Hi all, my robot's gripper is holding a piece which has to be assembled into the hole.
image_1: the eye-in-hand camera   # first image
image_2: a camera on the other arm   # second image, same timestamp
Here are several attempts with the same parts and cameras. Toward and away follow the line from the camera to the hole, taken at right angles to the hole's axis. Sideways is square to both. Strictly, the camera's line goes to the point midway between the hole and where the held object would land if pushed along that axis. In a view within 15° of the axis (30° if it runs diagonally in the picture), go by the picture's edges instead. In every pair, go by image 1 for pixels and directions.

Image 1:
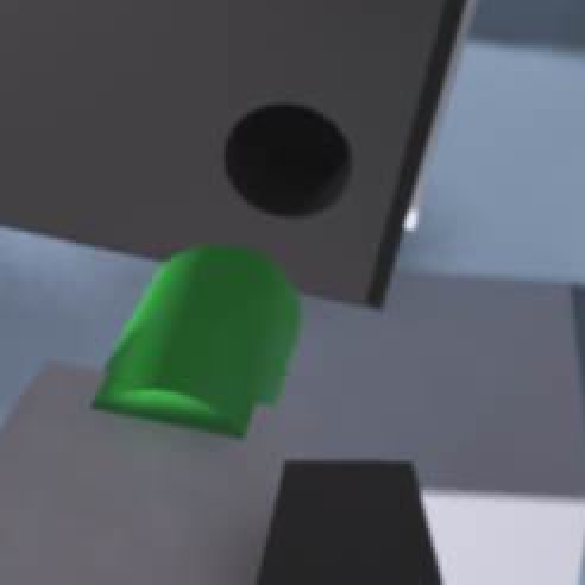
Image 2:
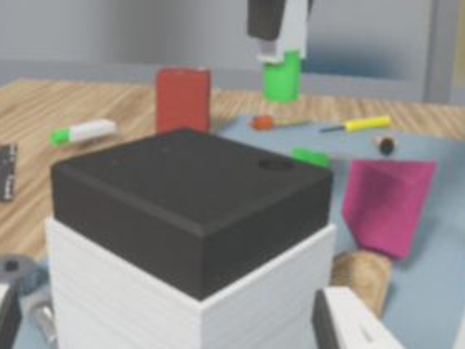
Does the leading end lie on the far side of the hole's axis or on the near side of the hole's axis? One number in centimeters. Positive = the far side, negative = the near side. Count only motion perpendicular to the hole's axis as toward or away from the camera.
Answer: 0.0
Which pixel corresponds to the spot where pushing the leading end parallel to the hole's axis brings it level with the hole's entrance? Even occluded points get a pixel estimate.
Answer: (287,162)

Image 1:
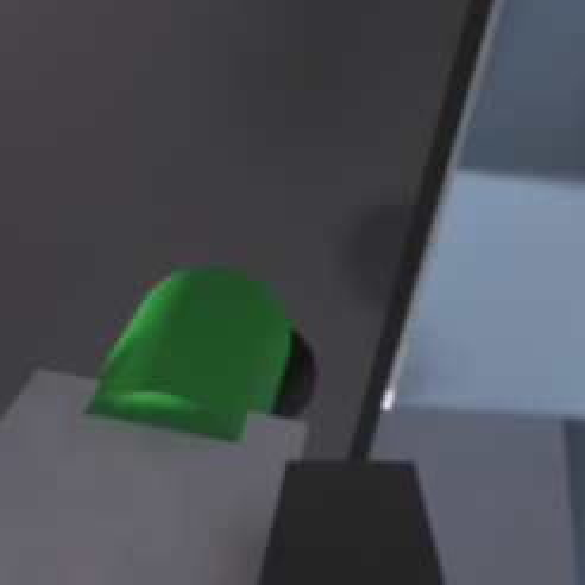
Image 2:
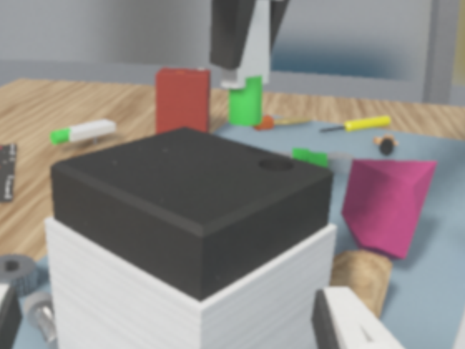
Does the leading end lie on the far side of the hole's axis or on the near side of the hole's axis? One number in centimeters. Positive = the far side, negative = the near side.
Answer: -1.1
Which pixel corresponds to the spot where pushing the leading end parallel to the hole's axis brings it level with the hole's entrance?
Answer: (254,248)

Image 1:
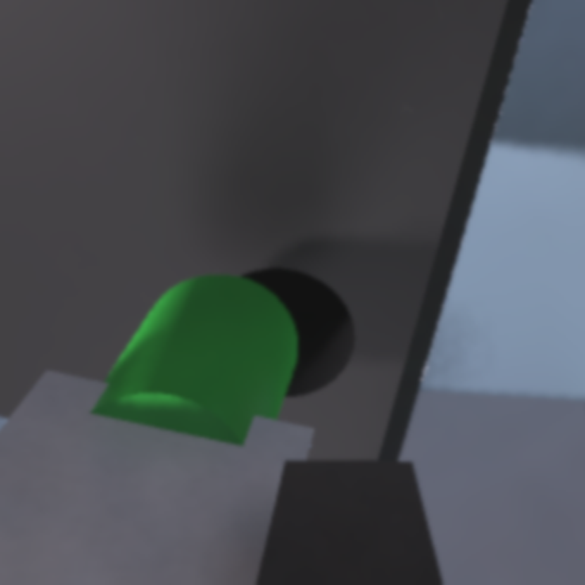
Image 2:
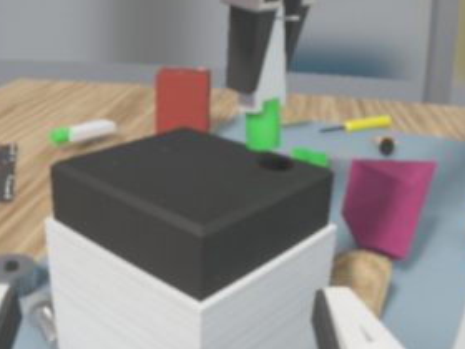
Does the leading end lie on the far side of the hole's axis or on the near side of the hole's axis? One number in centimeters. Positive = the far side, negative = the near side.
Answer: -0.2
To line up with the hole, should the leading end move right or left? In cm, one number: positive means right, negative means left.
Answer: 0.4
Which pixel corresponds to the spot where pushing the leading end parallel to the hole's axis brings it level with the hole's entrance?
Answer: (244,292)
